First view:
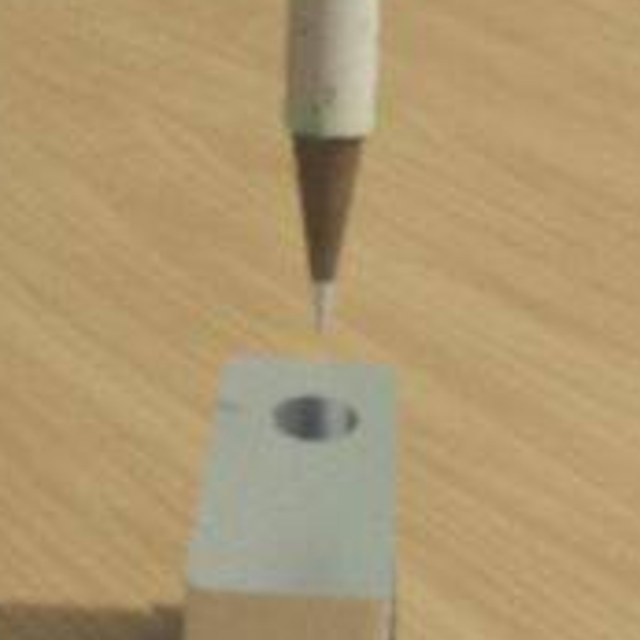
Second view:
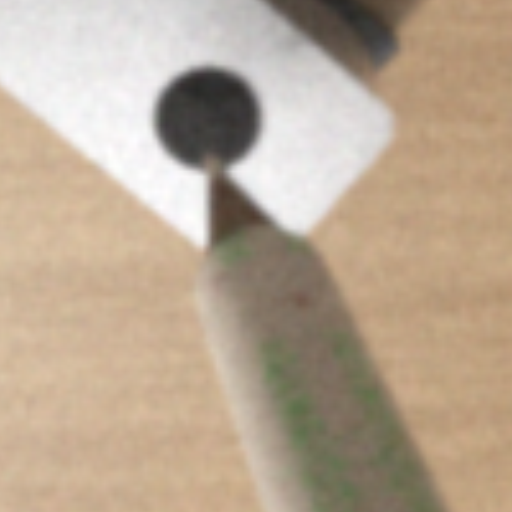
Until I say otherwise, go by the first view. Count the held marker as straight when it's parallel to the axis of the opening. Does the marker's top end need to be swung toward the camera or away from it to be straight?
The top end needs to be swung toward the camera.
